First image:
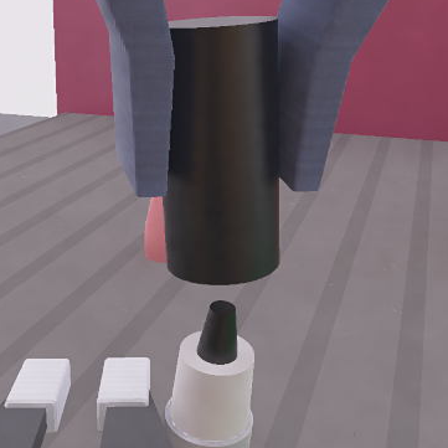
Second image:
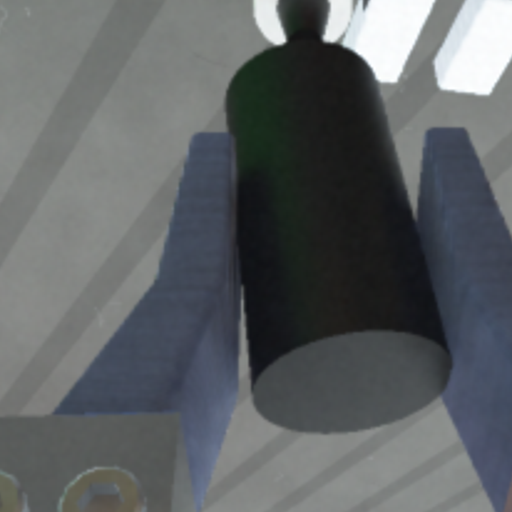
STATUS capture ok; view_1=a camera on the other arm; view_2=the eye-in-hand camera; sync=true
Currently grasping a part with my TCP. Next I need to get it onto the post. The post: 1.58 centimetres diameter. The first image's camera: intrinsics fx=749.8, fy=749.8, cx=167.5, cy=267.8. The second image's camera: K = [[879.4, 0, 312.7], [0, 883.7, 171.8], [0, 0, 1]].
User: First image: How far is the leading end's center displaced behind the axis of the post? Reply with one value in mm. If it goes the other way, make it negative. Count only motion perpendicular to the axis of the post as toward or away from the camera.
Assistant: 4.5

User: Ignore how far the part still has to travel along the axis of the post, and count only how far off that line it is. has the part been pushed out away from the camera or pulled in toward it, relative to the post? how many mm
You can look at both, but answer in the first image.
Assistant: pushed out away from the camera, 4.5 mm

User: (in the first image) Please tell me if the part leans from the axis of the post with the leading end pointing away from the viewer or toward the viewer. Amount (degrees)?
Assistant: toward, 8°

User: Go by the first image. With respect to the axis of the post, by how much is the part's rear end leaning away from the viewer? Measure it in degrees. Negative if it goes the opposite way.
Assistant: 8

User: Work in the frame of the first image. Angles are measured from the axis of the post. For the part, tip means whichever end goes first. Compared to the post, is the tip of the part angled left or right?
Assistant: Right.

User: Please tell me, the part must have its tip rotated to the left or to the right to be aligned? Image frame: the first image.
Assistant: To the left.
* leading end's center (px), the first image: (222, 263)
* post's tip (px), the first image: (222, 307)
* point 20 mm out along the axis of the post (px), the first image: (235, 208)
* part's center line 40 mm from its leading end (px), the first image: (214, 36)
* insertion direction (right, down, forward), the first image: [-0.07, 0.86, 0.51]
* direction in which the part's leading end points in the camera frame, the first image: [0.06, 0.92, 0.37]
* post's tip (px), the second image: (305, 43)
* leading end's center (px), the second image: (302, 99)
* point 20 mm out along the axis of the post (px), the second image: (310, 129)
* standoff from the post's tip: 6.5 mm
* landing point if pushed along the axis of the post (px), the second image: (300, 73)
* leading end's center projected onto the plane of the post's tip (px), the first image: (219, 293)
